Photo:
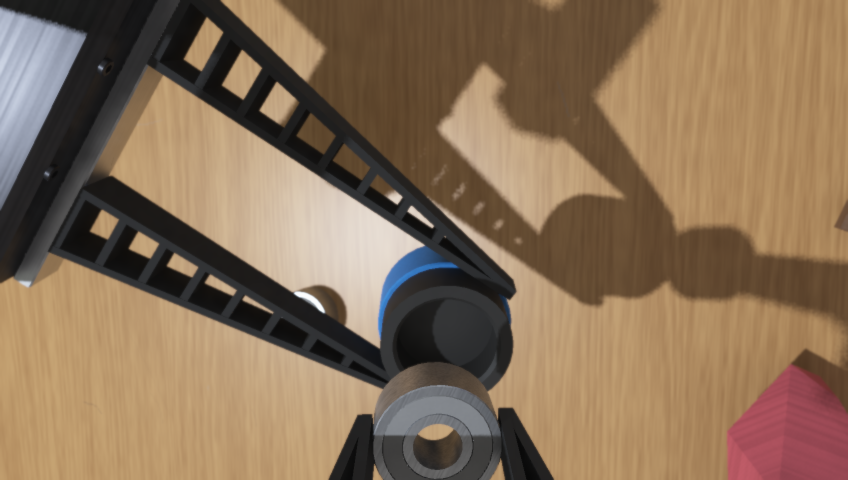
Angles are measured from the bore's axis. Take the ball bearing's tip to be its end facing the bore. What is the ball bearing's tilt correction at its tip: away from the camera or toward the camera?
The tip needs 7° toward the camera.
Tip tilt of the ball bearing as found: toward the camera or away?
As found, the tip is tilted 7° away from the camera.
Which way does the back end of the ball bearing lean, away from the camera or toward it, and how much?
Toward the camera, 7 degrees.
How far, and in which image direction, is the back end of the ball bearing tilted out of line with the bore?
3° to the right
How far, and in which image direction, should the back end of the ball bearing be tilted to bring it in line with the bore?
3° to the left
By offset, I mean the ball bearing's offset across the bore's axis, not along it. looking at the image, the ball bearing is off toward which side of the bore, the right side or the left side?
the left side
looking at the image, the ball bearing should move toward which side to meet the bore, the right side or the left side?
the right side
